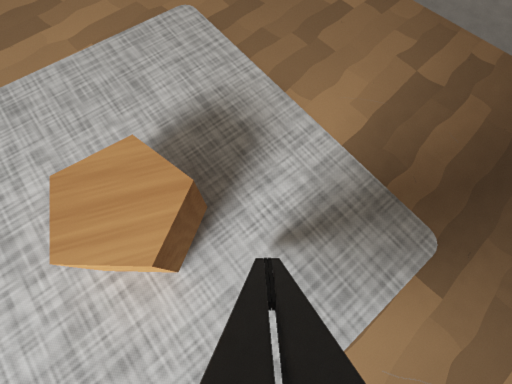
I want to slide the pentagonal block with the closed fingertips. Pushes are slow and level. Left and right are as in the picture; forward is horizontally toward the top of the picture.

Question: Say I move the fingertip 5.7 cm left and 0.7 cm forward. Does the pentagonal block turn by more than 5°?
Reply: Yes
